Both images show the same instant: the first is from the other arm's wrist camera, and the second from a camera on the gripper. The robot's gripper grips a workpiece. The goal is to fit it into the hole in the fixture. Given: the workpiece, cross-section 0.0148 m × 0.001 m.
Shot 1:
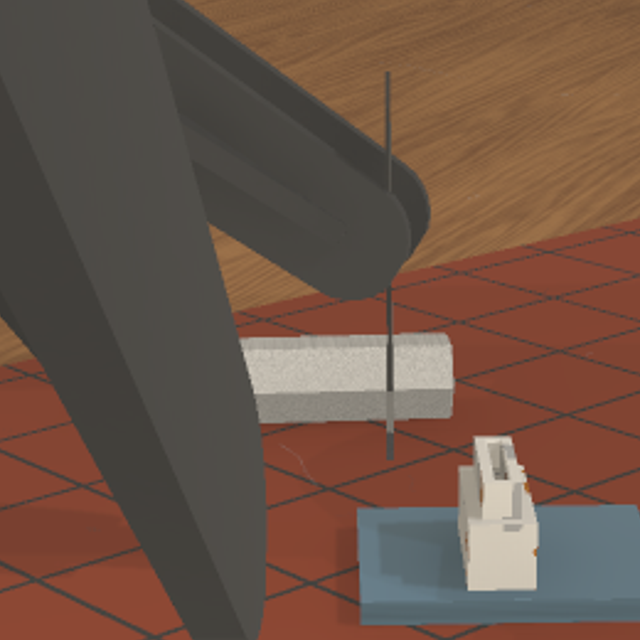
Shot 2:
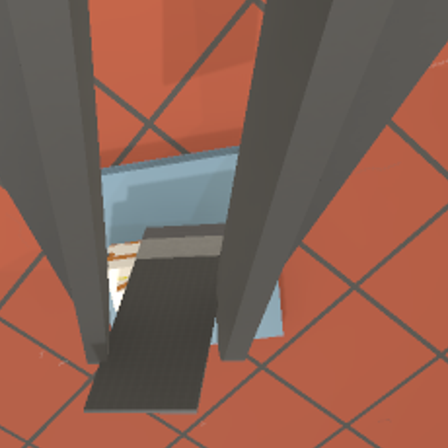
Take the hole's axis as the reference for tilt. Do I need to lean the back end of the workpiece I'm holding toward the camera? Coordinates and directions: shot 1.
No.
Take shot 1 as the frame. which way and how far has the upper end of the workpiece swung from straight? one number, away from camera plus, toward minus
-8°
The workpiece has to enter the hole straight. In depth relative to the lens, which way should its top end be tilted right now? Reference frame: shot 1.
Away from the lens
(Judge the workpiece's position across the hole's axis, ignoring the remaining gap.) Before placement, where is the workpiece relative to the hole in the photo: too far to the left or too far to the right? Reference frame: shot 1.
It's too far to the left.
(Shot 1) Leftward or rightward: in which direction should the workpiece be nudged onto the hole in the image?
Rightward
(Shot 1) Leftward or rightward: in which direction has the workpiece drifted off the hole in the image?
Leftward
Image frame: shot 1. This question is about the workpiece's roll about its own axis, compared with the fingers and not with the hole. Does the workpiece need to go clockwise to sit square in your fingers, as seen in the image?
Yes
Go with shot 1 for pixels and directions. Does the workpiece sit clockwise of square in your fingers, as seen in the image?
No
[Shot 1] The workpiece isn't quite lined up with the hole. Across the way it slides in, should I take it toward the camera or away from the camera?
toward
